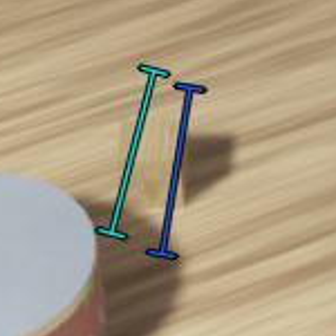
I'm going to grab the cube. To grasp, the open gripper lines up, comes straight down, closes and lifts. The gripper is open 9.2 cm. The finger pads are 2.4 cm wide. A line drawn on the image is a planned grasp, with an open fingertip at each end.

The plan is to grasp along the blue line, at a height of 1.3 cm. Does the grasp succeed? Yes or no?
Yes
